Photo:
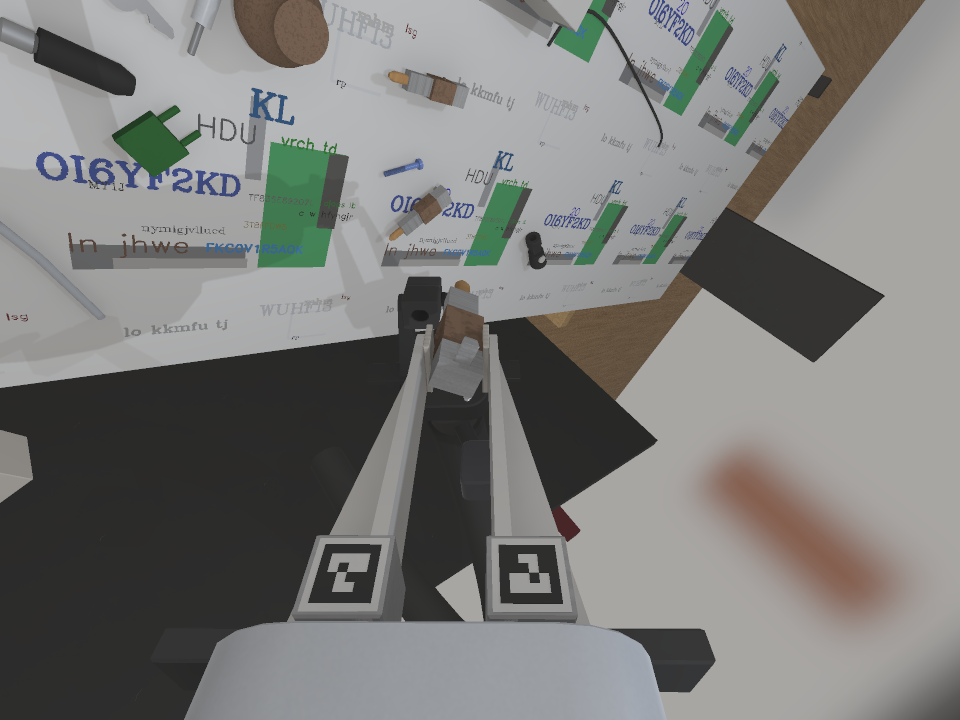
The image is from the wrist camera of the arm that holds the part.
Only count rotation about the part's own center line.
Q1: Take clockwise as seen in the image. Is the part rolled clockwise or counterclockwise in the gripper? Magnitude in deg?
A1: 22° clockwise
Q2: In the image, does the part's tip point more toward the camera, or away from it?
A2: Away
